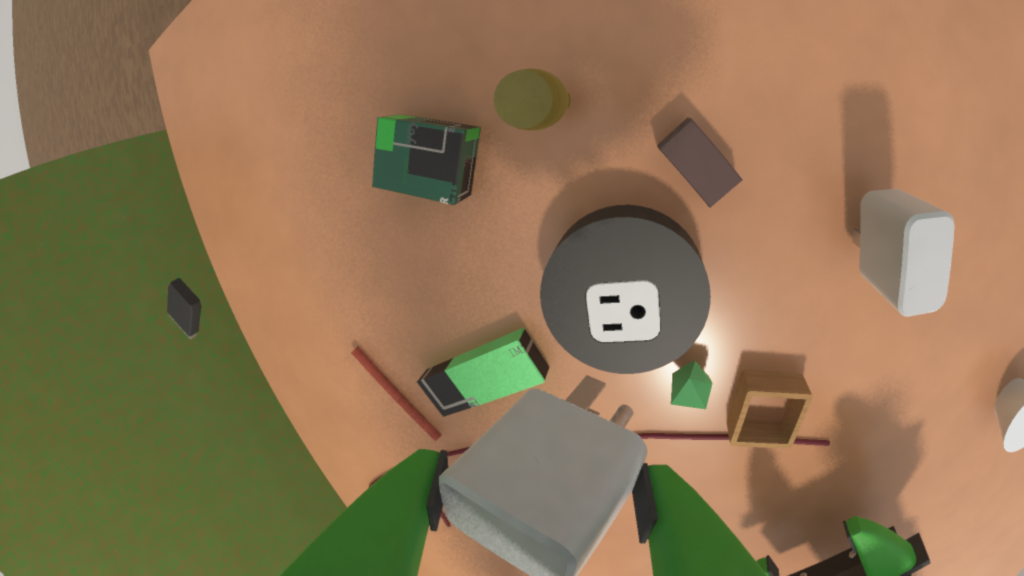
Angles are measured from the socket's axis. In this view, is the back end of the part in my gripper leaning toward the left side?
Yes
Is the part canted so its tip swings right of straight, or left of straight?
Right
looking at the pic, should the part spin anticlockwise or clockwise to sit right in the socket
anticlockwise
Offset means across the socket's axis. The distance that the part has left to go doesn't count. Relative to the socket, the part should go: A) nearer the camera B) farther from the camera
A
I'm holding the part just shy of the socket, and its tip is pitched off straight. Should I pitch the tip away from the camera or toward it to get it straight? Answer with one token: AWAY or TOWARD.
AWAY
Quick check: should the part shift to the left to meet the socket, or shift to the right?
It should shift to the right.
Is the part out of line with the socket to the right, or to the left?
left
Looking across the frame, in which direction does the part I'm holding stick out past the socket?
To the left.
